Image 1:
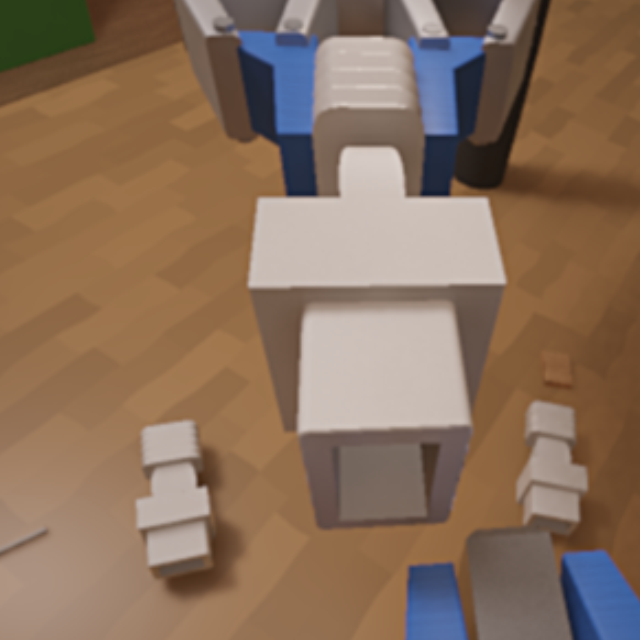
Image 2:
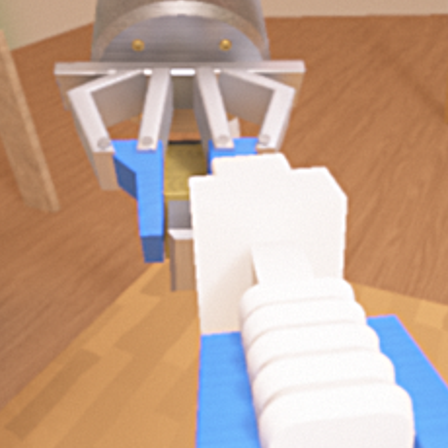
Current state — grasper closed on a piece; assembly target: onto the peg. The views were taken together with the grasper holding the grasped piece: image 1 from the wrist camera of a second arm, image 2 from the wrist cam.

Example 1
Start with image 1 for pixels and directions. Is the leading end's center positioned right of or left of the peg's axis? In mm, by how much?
left, 16.1 mm
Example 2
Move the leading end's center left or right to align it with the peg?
right
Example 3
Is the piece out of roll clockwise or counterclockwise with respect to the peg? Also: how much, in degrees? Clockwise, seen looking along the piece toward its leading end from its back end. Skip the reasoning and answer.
counterclockwise, 3°
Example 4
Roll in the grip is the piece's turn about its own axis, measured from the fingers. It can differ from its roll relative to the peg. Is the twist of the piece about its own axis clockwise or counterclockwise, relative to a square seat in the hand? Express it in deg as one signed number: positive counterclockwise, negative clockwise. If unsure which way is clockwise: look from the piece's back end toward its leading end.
0
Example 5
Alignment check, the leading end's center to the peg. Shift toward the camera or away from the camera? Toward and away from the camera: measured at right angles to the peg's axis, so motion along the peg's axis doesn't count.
away
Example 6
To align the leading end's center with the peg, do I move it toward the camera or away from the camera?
away
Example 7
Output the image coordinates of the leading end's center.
x=384, y=486
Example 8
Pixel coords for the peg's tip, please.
x=496, y=548
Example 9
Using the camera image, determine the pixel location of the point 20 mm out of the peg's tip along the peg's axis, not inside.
x=480, y=445
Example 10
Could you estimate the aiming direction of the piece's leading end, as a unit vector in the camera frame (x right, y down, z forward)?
[0.08, 0.82, -0.56]
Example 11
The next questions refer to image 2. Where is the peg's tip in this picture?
x=189, y=264
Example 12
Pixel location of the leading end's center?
x=249, y=204
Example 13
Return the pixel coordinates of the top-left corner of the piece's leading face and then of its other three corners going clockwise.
x=211, y=158, x=283, y=153, x=283, y=246, x=216, y=252
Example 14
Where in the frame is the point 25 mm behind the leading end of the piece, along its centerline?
x=261, y=247
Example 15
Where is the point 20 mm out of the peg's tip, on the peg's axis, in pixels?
x=191, y=302
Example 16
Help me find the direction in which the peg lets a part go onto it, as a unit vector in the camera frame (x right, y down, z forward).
[-0.11, -0.39, 0.92]
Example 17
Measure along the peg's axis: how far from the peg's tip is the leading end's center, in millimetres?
2.8 mm
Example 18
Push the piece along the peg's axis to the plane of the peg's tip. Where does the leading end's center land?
x=247, y=200
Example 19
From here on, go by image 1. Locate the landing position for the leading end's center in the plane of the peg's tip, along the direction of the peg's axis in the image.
x=385, y=504
